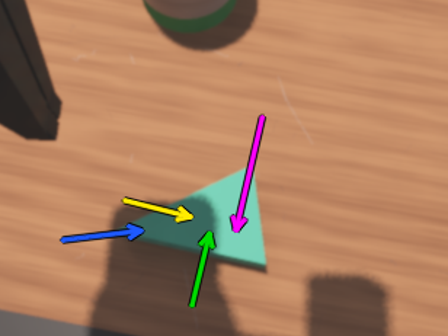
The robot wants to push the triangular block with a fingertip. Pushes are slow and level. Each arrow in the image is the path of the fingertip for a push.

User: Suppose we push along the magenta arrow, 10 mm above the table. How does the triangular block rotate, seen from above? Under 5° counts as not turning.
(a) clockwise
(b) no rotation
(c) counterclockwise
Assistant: a
